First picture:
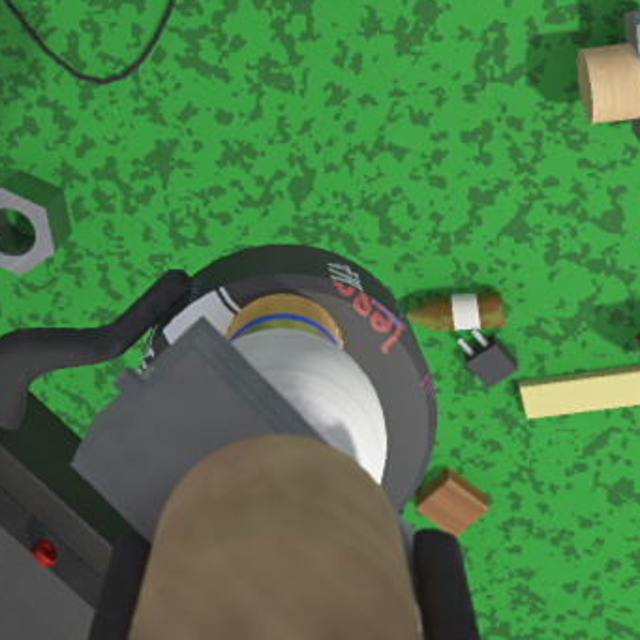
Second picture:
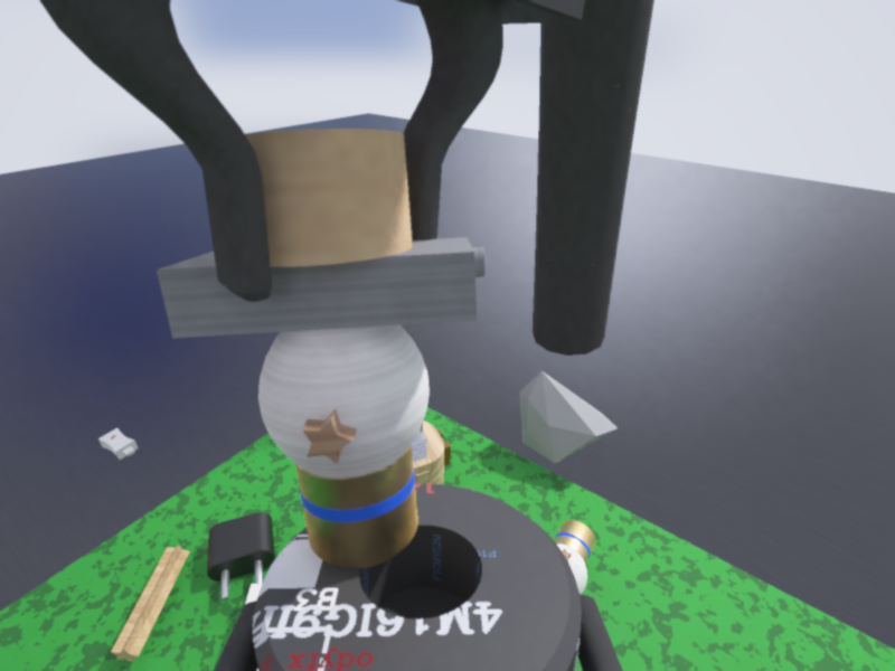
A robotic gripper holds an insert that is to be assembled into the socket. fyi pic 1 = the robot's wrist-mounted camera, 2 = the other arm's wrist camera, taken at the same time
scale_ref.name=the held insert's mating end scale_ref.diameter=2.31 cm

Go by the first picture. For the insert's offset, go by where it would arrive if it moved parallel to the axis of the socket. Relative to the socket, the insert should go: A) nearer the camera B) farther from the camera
B
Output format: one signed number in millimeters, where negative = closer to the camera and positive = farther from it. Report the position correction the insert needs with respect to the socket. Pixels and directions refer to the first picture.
16
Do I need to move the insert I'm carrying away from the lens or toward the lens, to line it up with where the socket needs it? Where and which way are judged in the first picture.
I need to move it away from the lens.
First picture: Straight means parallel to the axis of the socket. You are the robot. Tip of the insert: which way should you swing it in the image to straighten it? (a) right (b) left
b
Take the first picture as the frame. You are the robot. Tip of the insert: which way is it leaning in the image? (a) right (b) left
a
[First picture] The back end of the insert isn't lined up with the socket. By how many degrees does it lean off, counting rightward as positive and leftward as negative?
-2°
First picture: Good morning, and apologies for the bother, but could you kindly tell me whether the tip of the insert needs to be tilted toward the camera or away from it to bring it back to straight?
Toward
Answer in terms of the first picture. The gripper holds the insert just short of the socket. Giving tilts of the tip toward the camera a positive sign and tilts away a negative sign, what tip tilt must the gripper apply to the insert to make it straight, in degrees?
+3°
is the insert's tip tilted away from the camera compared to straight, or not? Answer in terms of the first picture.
yes
